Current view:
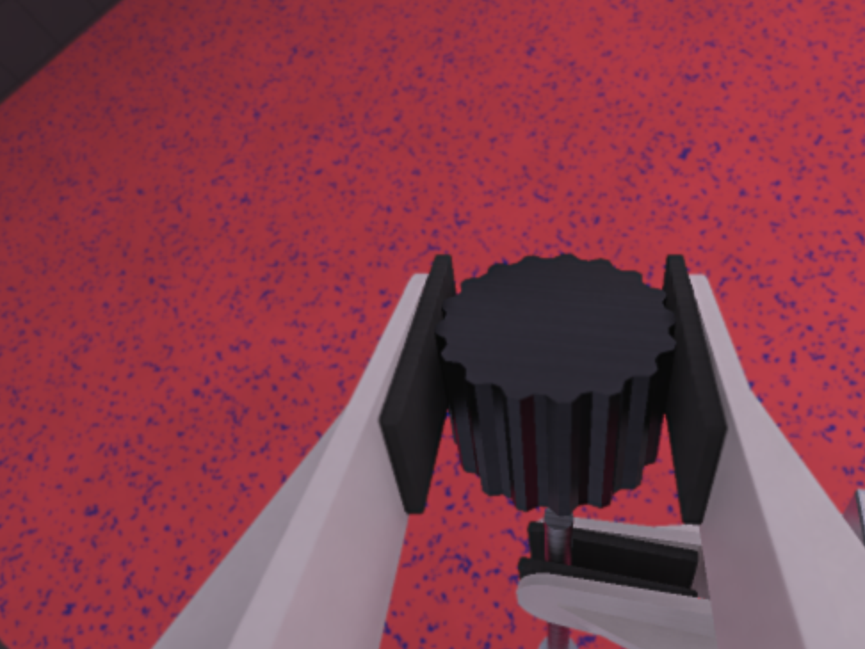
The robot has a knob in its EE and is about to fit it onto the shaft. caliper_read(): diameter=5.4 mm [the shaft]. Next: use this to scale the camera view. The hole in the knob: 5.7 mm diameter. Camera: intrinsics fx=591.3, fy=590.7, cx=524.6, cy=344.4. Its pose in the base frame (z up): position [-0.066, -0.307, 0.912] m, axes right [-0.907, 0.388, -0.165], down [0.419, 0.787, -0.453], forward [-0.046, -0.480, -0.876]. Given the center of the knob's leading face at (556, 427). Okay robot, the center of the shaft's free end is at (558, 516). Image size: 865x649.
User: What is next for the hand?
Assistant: Tilt the knob's back end 3 degrees towards the camera, pivoting on its leading end. Shift the knob 1.1 mm towards the camera. Then guide it straight on.

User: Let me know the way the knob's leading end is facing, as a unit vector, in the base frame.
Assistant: [0.26, 0.31, -0.92]

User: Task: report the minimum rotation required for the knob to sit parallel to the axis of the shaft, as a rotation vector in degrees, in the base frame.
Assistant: [-3, 1, 0]

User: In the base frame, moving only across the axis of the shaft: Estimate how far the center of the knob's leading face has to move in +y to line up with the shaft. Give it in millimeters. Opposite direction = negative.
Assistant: +1.1

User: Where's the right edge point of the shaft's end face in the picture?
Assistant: (573, 516)

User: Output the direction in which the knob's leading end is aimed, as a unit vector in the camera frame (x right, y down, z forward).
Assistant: [0.04, 0.77, 0.64]

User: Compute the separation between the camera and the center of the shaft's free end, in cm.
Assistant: 11.0 cm

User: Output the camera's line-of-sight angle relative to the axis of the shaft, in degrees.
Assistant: 31 degrees

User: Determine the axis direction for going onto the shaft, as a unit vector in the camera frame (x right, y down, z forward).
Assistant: [0.04, 0.73, 0.68]

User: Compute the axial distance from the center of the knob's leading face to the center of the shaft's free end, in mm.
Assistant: 23.8 mm

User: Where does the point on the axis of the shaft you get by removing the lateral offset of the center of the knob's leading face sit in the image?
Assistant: (559, 433)

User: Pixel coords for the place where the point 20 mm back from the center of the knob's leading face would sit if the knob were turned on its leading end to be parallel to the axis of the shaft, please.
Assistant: (556, 330)

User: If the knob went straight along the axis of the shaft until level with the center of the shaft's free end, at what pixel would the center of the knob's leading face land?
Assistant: (556, 511)
